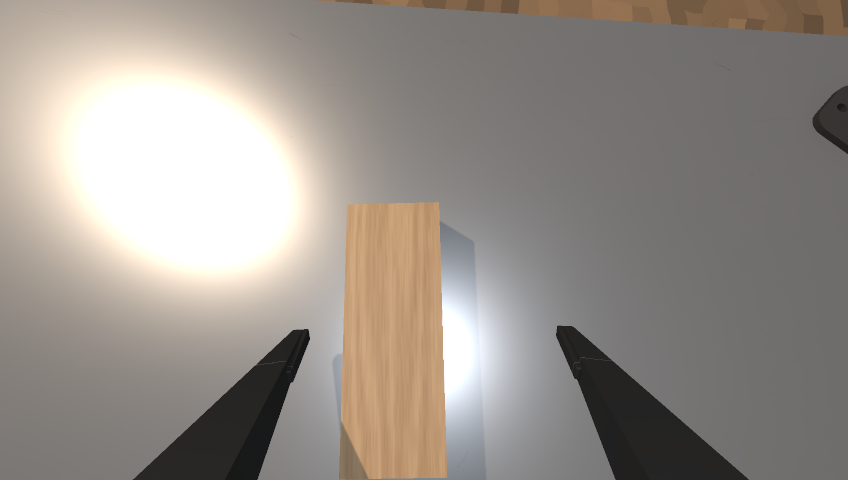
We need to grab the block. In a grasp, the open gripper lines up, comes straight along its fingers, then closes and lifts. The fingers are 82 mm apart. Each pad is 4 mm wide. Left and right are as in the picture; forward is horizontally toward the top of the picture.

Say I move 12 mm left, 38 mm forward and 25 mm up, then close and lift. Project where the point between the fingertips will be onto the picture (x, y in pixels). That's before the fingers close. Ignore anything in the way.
(390, 198)

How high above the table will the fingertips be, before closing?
40 mm

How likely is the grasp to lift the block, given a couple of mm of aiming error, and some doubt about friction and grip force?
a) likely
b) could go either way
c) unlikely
c
